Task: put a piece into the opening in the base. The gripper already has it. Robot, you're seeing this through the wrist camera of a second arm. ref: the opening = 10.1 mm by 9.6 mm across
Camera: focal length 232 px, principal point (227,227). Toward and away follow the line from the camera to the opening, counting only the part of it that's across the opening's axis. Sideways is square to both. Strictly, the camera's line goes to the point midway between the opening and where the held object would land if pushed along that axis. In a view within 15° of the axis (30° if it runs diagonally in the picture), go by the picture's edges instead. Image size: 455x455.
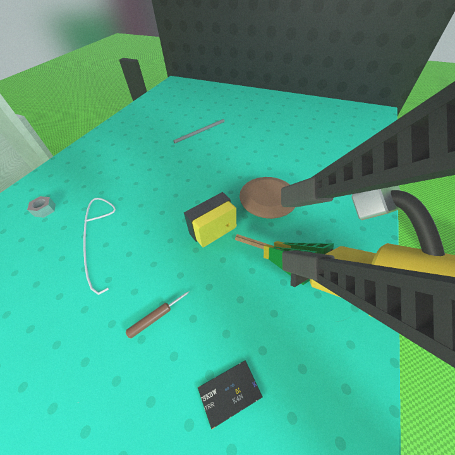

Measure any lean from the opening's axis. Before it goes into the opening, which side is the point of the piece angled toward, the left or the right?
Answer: It's angled toward the left.
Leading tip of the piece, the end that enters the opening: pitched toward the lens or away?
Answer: Toward the lens
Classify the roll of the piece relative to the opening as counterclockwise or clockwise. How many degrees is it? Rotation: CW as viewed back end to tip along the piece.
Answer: Hard to tell from this view: somewhere between 41° clockwise and 34° counterclockwise. A closer look or another angle would help.
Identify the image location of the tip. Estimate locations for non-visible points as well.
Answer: (235,237)
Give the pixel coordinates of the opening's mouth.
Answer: (228,225)
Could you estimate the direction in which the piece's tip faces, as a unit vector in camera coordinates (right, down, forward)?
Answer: [-0.93, -0.30, 0.23]
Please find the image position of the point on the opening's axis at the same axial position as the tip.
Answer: (238,235)
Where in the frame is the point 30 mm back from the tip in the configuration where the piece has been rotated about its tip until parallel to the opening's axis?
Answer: (249,251)
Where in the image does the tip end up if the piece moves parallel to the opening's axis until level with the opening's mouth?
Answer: (225,226)
